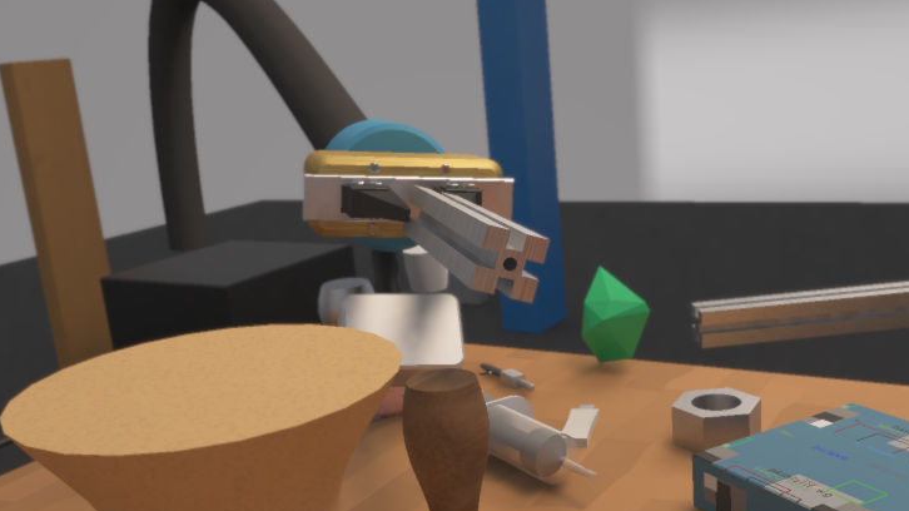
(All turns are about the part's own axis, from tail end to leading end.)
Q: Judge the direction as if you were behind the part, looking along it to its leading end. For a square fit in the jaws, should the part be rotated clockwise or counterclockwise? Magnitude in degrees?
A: 13° clockwise
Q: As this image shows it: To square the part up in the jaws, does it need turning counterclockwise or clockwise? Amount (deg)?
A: 13° counterclockwise
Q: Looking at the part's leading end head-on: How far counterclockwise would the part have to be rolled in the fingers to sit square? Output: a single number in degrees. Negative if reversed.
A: 13
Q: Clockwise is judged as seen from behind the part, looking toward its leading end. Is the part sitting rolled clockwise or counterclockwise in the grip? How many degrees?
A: 13° counterclockwise
